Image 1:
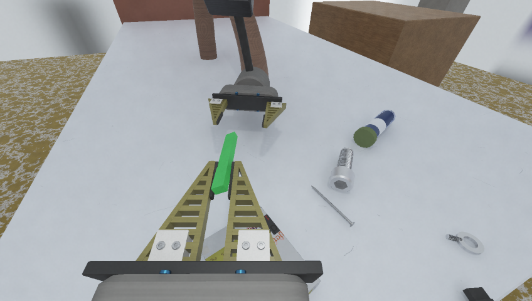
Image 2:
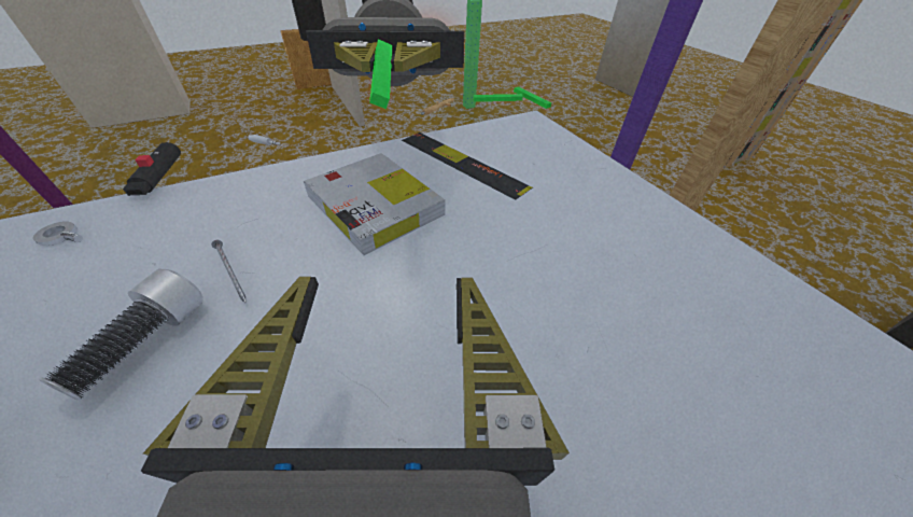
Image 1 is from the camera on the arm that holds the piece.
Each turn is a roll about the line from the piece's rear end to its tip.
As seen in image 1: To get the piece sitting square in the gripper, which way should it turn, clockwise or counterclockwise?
clockwise

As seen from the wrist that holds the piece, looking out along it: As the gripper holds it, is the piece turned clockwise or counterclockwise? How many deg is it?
counterclockwise, 23°

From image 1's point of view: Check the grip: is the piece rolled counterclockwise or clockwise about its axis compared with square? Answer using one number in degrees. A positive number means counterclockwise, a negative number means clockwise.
23
